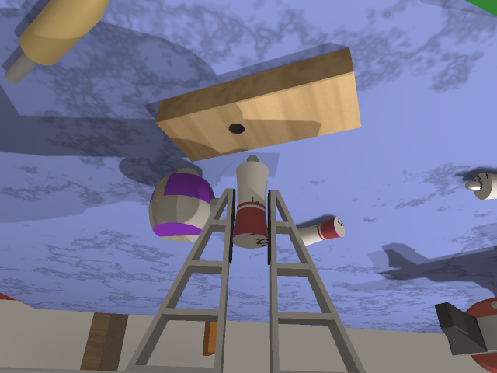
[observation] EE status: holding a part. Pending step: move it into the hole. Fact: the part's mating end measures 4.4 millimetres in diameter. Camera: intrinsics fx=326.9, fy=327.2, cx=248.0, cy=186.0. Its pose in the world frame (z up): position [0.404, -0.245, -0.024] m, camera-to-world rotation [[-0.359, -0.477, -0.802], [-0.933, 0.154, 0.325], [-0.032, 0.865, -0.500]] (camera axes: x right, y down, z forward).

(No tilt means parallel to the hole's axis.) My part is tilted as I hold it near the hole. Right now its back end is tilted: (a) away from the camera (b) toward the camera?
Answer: b

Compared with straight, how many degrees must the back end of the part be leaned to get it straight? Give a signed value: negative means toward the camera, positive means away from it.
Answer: +3°

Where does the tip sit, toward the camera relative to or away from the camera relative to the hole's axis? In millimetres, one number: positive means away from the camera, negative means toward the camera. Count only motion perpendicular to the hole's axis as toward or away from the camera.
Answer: 15.2

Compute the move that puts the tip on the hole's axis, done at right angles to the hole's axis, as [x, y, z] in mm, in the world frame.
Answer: [16.4, -0.3, 0.0]

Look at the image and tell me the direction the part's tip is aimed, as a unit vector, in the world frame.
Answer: [-0.05, 0.02, -1.00]

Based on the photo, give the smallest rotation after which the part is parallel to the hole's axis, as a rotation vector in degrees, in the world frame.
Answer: [-1, -3, 0]
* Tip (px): (252, 156)
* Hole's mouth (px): (236, 128)
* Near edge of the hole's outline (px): (236, 123)
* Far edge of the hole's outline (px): (236, 133)
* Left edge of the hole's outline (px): (229, 128)
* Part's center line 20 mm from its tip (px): (251, 203)
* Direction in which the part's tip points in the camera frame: [0.03, -0.84, 0.55]
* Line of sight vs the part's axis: 52°
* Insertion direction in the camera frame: [0.03, -0.87, 0.50]

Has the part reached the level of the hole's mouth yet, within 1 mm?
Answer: Yes
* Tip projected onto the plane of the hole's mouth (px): (252, 156)
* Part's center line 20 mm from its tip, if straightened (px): (251, 204)
